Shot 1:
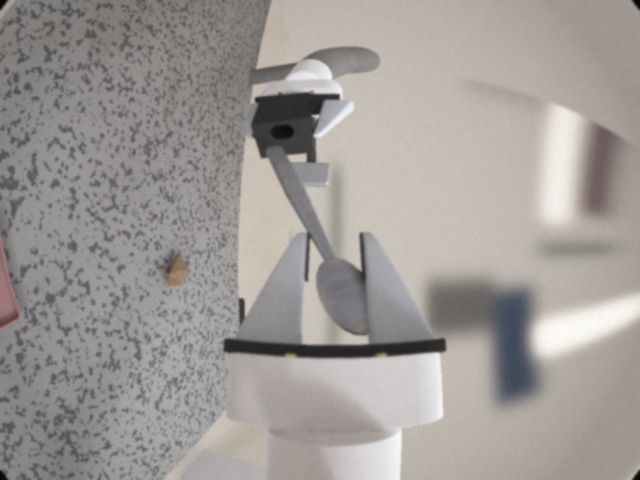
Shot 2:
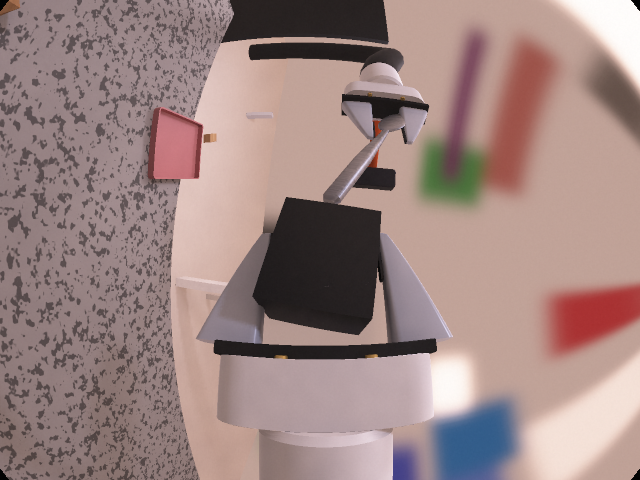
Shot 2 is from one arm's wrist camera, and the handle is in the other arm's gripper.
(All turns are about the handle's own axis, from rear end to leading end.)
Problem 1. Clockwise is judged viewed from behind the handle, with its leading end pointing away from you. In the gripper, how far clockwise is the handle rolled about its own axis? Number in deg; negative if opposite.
16
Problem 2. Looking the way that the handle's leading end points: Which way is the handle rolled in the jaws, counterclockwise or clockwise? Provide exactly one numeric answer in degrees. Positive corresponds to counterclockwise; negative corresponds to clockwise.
-16
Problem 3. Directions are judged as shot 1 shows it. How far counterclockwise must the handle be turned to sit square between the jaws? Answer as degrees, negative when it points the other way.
16
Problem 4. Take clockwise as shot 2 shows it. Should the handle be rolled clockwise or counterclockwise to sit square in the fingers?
Clockwise
